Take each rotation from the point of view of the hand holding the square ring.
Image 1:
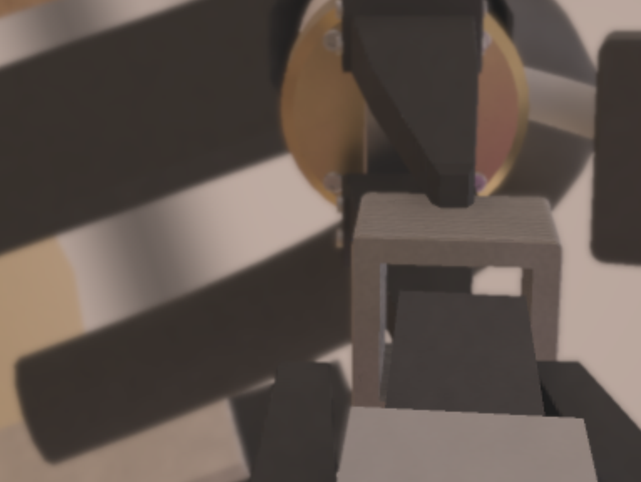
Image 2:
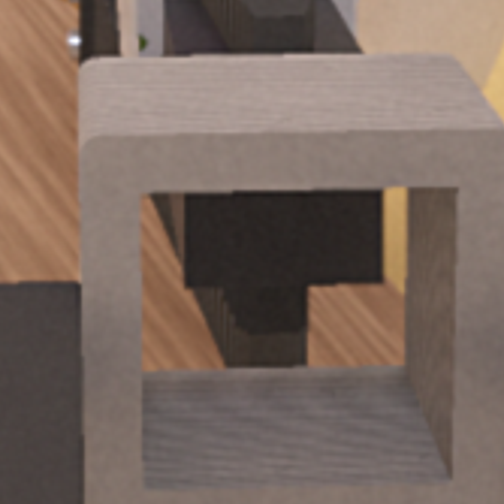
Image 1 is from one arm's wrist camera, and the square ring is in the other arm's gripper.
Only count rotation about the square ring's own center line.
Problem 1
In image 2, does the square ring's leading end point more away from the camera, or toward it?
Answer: Away
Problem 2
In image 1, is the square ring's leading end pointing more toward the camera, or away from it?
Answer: Toward
